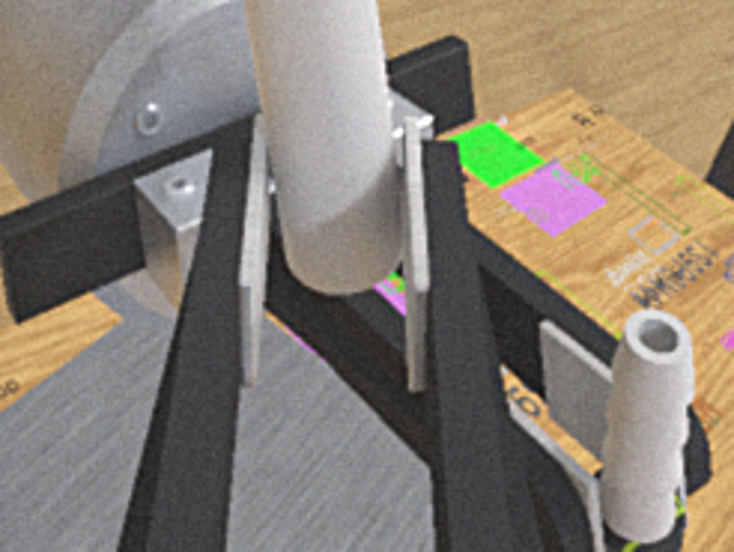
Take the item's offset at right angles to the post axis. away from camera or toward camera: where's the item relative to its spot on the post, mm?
away from camera, 3.9 mm

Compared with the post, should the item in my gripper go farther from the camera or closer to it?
It should go closer to the camera.

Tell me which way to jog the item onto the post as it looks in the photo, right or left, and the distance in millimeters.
Right, 32.7 millimeters

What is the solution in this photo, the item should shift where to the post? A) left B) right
B

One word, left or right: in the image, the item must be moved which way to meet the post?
right

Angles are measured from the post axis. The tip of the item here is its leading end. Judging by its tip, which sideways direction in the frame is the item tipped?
Right
